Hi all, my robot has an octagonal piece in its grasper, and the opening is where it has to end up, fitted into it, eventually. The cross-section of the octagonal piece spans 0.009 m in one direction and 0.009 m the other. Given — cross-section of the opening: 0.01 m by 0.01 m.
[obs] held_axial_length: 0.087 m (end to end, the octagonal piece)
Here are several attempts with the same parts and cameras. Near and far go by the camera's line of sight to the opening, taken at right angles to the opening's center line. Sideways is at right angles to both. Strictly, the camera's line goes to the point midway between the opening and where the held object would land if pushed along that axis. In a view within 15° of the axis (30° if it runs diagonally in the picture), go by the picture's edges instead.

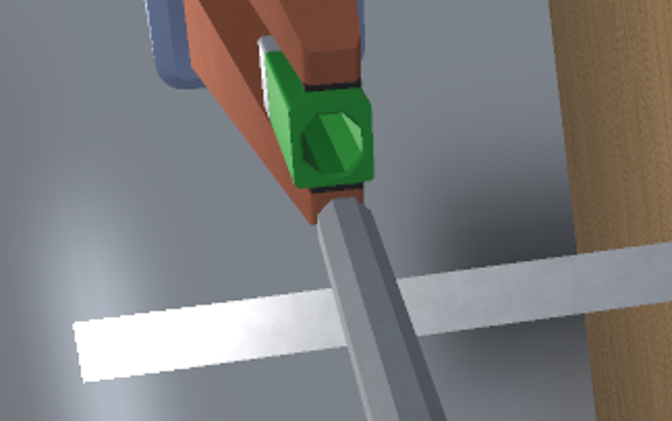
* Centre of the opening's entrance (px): (332, 145)
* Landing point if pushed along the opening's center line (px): (337, 206)
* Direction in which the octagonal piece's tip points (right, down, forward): [-0.17, -0.58, 0.80]

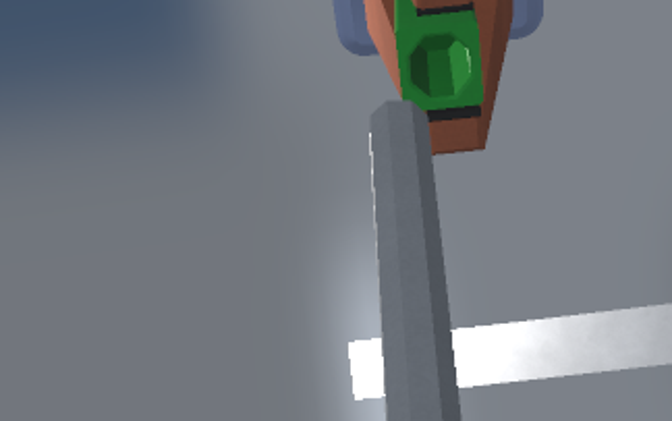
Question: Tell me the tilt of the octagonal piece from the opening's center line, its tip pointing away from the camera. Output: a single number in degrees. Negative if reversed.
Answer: -15.0
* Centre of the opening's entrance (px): (440, 67)
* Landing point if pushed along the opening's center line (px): (398, 94)
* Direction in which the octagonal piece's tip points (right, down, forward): [-0.05, -0.75, 0.66]

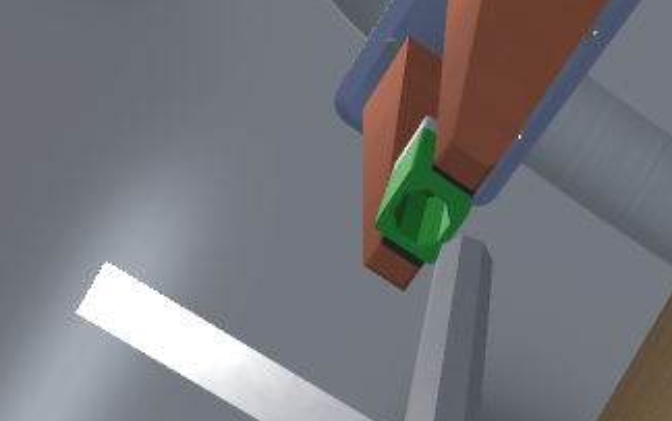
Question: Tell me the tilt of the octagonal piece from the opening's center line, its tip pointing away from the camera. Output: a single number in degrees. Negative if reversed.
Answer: 0.0
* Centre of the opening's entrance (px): (421, 218)
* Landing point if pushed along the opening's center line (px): (471, 211)
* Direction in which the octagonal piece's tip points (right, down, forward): [0.08, -0.51, 0.86]
